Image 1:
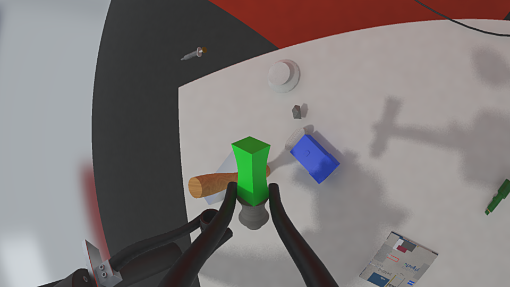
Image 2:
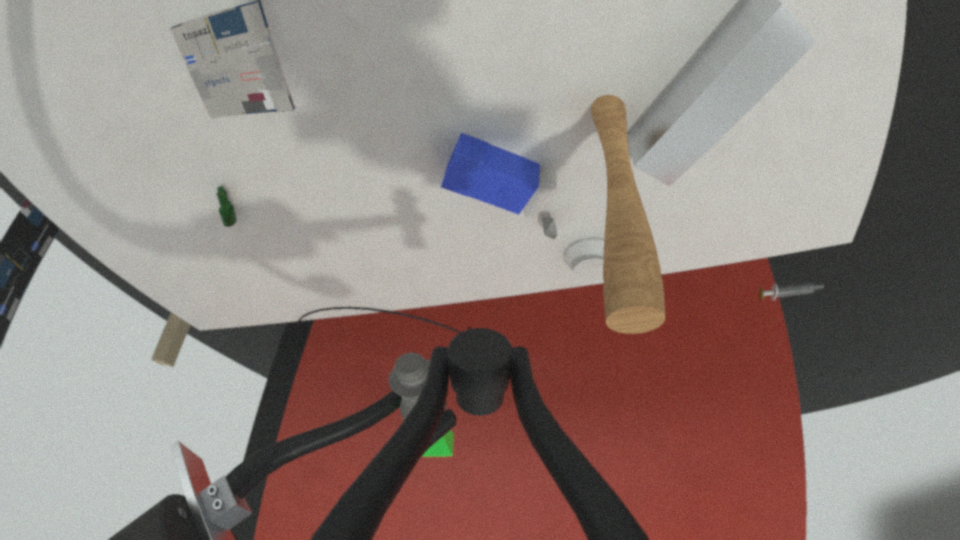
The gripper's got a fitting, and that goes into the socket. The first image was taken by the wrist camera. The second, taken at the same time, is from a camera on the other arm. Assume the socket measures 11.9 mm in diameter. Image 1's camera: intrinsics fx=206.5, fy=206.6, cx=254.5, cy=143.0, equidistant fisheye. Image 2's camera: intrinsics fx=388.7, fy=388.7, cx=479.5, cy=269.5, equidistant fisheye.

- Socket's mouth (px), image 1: (210, 216)
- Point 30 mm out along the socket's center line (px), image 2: (479, 442)
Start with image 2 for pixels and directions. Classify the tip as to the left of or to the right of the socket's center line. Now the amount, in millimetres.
24.1 mm left
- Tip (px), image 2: (409, 363)
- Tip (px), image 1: (254, 224)
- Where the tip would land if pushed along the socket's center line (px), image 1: (254, 226)
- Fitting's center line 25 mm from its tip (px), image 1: (252, 197)
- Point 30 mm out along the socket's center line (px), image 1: (205, 186)
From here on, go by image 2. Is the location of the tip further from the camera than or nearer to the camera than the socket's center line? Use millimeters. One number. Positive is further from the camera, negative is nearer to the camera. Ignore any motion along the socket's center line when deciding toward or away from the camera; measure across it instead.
21.9
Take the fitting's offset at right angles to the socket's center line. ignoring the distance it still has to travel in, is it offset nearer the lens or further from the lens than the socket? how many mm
further from the lens, 21.9 mm
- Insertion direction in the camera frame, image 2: [0.00, -0.84, -0.55]
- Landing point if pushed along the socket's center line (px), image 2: (408, 358)
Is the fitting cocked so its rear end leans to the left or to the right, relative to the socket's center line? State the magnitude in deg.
5.5 degrees right
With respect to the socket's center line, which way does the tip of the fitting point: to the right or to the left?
Left
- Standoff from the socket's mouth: 2.7 mm
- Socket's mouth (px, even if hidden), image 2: (479, 397)
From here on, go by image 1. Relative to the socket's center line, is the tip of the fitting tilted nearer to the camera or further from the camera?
Nearer
